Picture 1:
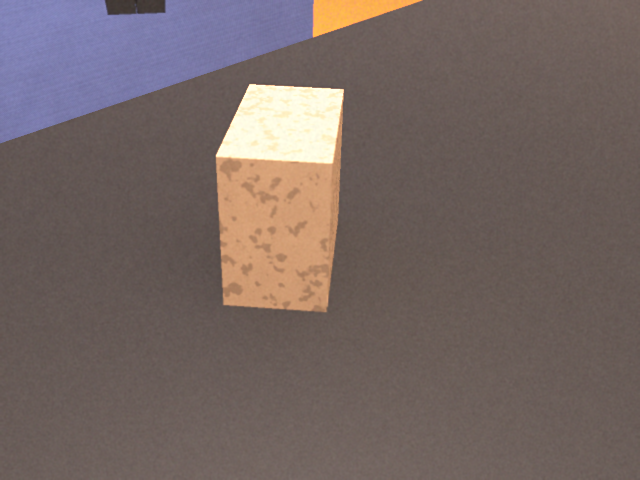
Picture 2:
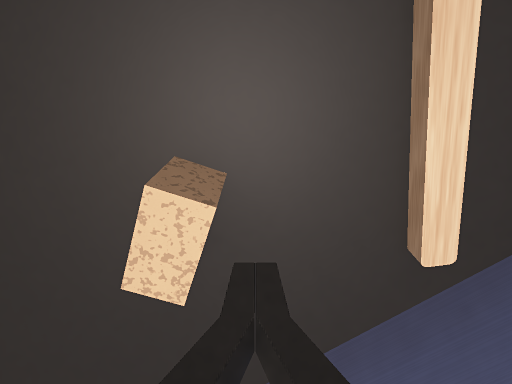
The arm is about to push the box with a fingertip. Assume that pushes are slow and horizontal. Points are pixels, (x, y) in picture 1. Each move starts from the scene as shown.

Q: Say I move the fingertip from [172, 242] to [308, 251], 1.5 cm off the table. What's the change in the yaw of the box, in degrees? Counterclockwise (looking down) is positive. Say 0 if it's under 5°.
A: 59

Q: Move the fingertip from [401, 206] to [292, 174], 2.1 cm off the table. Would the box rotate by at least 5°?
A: Yes.

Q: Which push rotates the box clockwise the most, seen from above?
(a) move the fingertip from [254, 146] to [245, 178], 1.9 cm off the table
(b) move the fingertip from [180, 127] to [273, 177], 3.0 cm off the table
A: (b)

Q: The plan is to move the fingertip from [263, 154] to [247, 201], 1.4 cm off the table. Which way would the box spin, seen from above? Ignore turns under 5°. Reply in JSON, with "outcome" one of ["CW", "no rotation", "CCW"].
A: {"outcome": "CCW"}
